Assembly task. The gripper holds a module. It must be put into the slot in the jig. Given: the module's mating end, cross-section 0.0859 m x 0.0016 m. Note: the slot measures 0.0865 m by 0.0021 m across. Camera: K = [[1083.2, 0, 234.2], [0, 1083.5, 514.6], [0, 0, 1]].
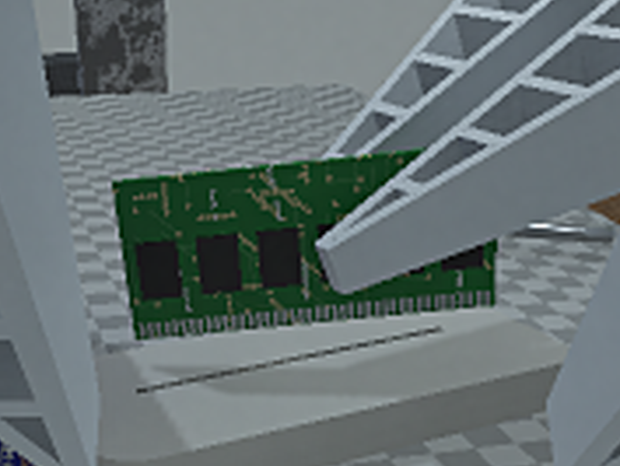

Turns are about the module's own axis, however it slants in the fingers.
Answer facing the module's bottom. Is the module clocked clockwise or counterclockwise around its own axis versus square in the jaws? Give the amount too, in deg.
Counterclockwise, 26.8°
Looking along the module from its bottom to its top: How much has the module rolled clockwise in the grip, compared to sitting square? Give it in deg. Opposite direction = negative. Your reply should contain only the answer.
-26.8
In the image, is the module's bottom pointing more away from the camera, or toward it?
Away
